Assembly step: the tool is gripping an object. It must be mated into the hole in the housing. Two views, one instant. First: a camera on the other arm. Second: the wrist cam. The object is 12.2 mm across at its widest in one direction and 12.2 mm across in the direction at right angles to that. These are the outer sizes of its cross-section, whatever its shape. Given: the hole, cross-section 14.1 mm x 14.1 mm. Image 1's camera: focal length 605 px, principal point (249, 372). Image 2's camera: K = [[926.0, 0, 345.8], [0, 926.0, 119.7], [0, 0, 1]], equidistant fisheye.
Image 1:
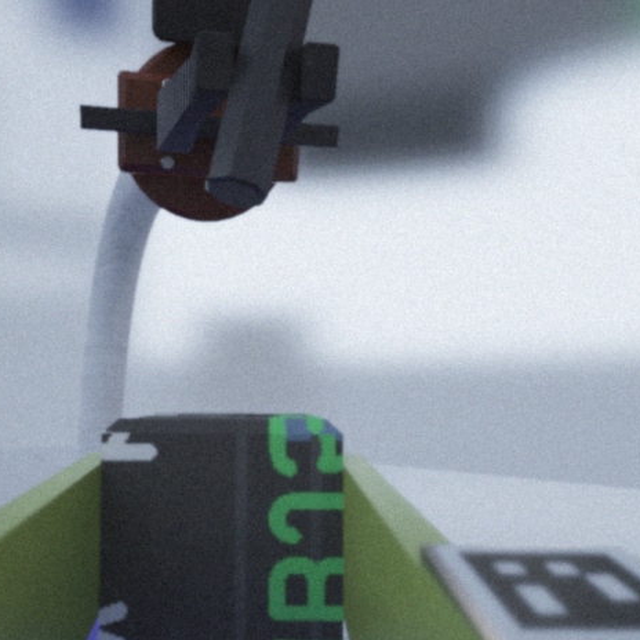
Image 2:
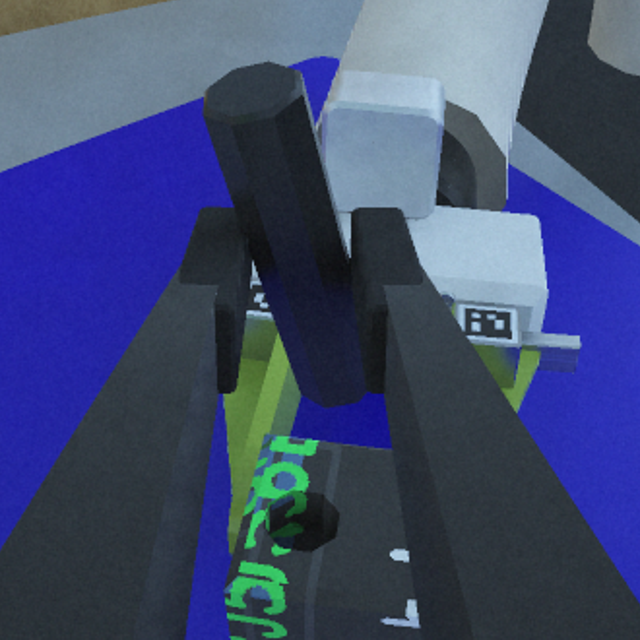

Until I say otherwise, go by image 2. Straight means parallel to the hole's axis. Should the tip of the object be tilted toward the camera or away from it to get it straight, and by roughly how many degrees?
Toward the camera, 4°
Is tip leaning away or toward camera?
away
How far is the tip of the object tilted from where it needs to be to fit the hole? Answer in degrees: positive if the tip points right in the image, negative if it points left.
+13°
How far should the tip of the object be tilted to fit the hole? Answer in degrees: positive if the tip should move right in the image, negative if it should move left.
-13°
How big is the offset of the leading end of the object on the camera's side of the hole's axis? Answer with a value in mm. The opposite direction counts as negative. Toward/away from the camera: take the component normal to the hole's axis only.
2.3
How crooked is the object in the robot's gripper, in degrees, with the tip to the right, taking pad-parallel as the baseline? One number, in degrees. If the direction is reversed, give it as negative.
13
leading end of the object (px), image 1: (235, 195)
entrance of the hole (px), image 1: (266, 415)
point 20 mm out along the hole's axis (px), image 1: (267, 312)
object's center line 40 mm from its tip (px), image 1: (277, 15)
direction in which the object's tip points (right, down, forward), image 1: [-0.22, 0.97, -0.13]
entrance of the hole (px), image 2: (301, 520)
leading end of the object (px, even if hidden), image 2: (339, 378)
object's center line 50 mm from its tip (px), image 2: (260, 119)
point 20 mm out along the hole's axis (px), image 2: (301, 457)
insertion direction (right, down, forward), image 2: [-0.03, 0.86, 0.52]
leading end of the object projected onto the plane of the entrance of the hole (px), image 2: (333, 530)
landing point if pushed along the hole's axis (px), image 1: (234, 415)
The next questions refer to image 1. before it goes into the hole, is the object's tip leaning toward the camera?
yes
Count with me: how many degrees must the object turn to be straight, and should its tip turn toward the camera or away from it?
5 degrees, away from the camera.
